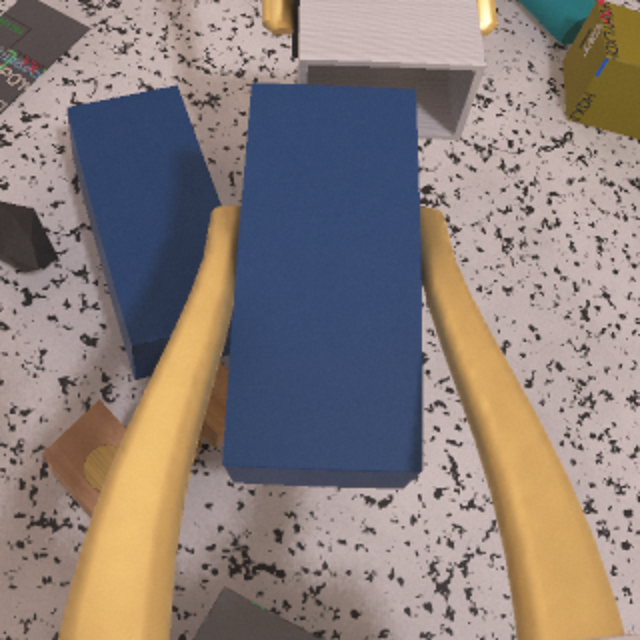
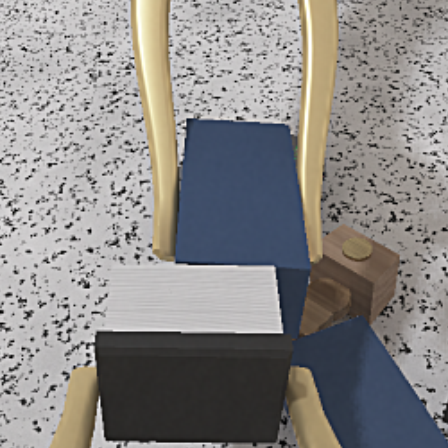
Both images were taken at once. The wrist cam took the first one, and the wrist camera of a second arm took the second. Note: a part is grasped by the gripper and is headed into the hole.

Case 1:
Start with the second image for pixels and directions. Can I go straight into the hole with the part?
No. Move the part 12.1 mm to the left and 1.3 mm nearer to the camera. Then push it straight in.
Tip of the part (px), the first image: (331, 116)
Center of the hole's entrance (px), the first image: (386, 102)
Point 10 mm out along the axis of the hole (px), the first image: (388, 140)
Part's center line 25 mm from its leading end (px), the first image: (328, 219)
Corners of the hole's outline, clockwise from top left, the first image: (307, 64), (476, 70), (453, 135), (304, 132)
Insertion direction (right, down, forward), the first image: [0.01, -0.90, 0.44]
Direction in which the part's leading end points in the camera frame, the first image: [0.04, -0.90, 0.43]
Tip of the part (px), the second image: (239, 302)
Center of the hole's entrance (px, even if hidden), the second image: (192, 309)
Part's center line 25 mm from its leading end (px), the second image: (238, 244)
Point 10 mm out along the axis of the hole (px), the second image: (192, 284)
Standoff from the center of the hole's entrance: 3.9 mm
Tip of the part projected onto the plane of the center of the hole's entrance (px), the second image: (240, 312)
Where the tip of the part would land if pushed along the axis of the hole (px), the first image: (331, 102)
